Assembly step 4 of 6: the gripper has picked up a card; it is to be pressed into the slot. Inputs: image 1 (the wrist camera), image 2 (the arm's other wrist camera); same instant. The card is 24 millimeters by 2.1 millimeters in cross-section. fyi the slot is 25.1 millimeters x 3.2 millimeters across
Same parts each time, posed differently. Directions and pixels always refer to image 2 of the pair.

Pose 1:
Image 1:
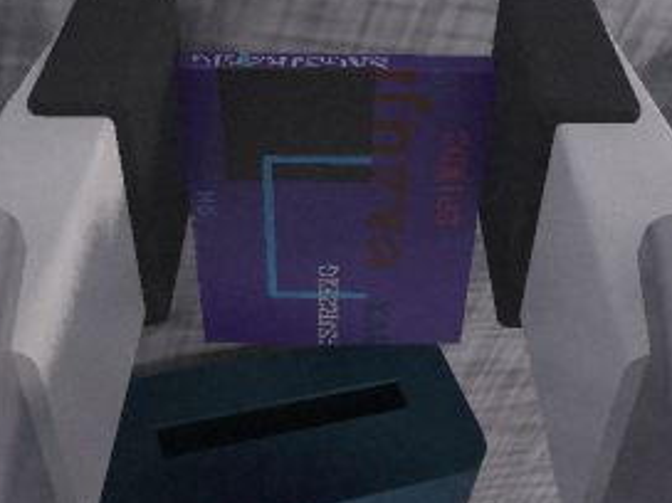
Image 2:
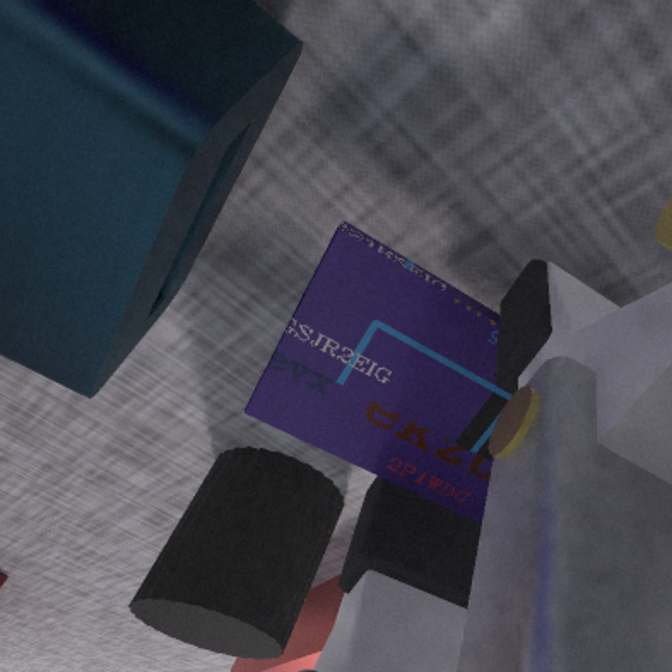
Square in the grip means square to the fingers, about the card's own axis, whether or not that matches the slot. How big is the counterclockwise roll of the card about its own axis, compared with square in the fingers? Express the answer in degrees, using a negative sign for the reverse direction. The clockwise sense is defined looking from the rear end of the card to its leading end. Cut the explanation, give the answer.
0
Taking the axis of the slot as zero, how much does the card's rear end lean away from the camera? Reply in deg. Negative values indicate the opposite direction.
-6
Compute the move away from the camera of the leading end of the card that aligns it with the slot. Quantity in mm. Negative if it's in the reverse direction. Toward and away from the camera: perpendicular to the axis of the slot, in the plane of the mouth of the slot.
-2.8

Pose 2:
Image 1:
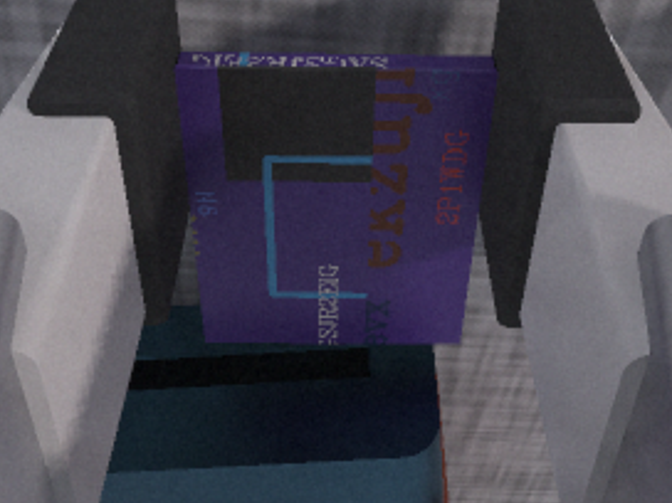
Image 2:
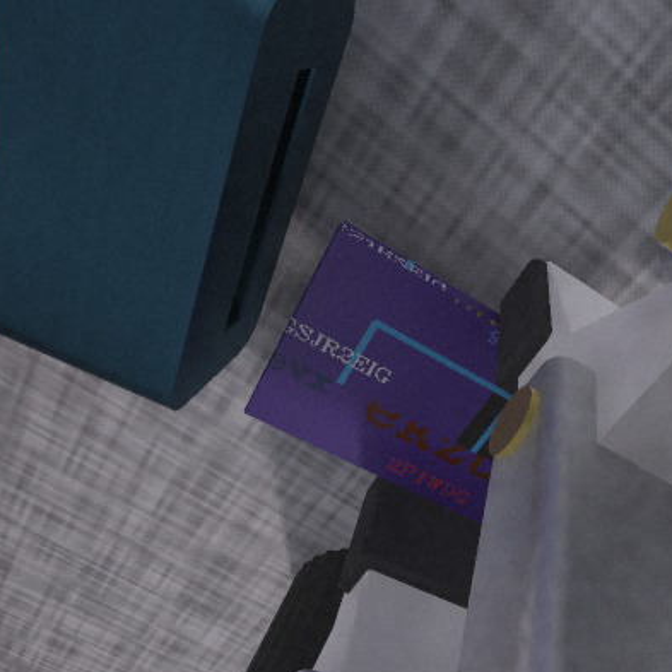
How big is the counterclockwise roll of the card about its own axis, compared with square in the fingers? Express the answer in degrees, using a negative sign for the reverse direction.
0
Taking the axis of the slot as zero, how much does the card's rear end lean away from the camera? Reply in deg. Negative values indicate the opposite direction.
8
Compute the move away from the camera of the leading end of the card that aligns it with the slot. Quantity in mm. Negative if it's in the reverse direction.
-4.4
